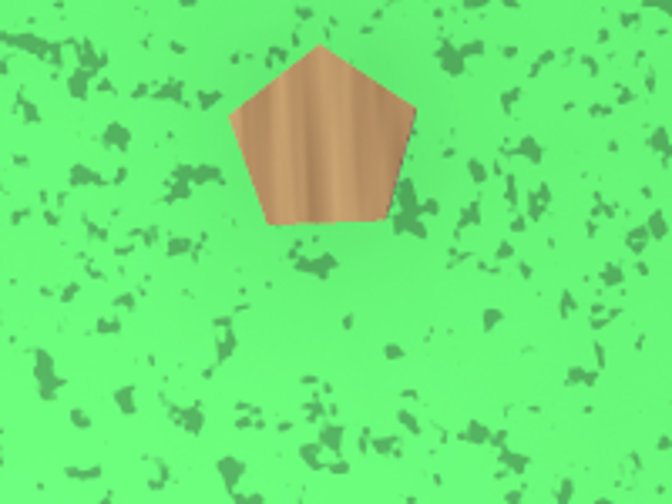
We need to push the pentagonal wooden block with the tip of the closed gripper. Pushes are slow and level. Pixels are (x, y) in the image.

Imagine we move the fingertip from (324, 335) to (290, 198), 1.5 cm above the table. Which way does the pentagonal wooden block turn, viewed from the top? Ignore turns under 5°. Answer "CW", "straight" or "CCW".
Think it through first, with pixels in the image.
In the image, it goes mostly up.
The center of mass is at (326, 144).
The push's line passes left of the center of mass.
Pushing up, left of the center of mass, turns it clockwise.
Answer: CW
